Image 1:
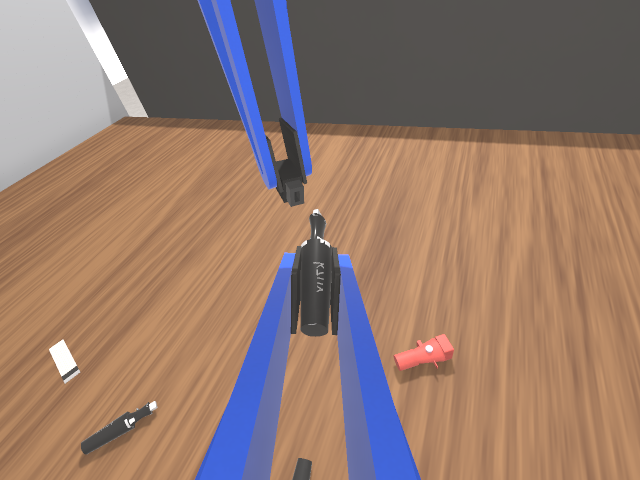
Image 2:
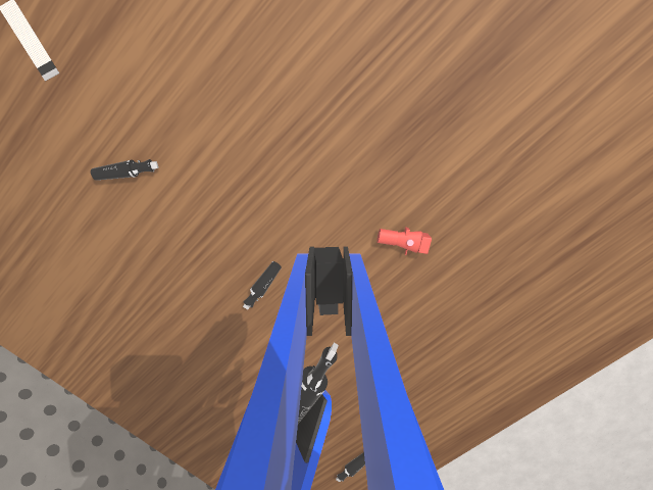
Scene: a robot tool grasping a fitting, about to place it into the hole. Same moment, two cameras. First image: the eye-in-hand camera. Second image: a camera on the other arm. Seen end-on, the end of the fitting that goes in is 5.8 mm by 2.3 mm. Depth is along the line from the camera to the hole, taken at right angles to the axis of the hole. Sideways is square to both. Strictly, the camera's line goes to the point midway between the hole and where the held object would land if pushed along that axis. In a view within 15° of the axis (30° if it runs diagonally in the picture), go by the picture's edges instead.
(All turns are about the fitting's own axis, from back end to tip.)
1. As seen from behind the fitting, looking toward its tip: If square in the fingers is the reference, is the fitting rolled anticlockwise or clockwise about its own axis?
Anticlockwise
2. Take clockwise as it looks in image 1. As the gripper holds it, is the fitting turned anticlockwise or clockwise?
Anticlockwise
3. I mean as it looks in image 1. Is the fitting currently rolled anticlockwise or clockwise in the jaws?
Anticlockwise
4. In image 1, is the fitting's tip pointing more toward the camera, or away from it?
Away
